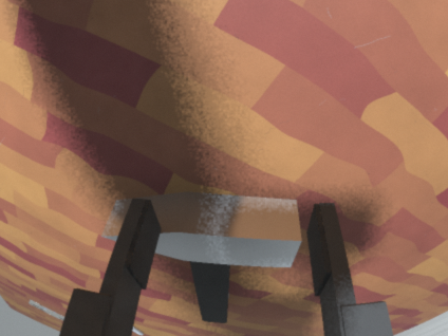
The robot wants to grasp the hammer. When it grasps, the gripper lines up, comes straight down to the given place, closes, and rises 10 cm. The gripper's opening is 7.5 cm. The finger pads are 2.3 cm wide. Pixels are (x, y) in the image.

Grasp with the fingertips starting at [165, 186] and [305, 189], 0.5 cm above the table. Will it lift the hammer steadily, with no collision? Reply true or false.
false
